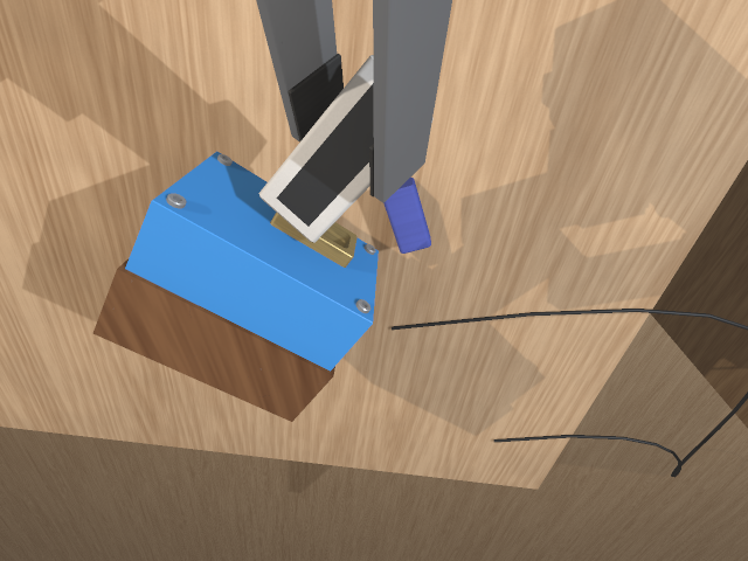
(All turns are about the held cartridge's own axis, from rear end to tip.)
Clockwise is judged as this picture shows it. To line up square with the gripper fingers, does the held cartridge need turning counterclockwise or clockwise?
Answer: Clockwise

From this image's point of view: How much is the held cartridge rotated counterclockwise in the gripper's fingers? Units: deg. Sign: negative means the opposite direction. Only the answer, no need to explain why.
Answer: 25
